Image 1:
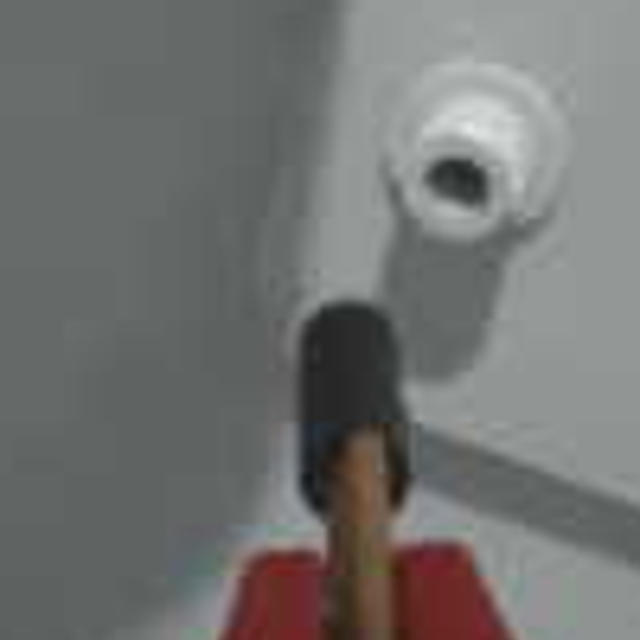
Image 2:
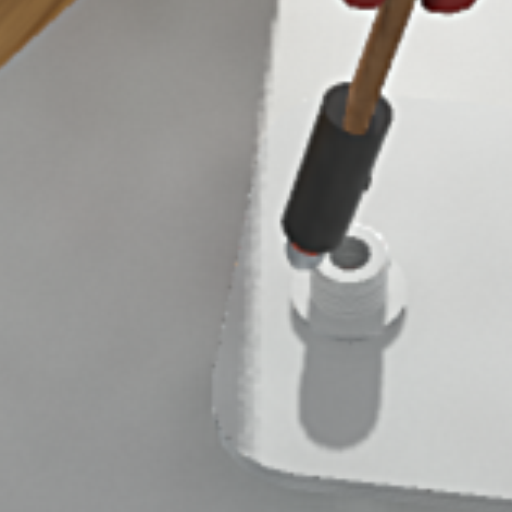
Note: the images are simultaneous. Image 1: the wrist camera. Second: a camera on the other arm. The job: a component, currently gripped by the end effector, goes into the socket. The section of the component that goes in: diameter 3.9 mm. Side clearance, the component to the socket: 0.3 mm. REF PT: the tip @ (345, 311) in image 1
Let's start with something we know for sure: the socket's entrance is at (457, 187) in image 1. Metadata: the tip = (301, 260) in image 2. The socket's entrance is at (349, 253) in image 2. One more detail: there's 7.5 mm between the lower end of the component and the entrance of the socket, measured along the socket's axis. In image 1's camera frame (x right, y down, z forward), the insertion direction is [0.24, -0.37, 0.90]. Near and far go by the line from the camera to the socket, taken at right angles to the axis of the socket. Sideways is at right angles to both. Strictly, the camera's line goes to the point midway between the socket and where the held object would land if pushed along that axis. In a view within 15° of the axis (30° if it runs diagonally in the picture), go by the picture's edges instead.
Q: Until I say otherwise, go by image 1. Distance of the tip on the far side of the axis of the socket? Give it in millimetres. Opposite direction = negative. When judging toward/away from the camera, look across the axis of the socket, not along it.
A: 7.7
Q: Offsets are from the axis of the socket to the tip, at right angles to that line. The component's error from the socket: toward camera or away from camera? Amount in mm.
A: Away from camera, 7.7 mm.
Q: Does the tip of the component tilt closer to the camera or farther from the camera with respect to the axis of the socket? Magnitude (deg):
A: 6 degrees farther
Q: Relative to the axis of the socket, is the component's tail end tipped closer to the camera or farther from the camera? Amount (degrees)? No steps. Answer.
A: 6 degrees closer
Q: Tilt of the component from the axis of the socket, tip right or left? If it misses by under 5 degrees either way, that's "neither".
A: Left
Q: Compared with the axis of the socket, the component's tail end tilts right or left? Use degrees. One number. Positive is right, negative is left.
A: 14
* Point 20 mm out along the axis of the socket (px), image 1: (391, 326)
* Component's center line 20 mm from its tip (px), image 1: (354, 477)
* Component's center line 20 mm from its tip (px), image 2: (356, 111)
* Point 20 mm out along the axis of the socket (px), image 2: (351, 115)
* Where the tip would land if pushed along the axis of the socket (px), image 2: (302, 307)
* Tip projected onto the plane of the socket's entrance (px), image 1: (371, 261)
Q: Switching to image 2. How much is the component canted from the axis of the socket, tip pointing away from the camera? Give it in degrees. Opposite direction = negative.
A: -2
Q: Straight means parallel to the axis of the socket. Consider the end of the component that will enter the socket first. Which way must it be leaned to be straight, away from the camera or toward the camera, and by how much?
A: Away from the camera, 2°
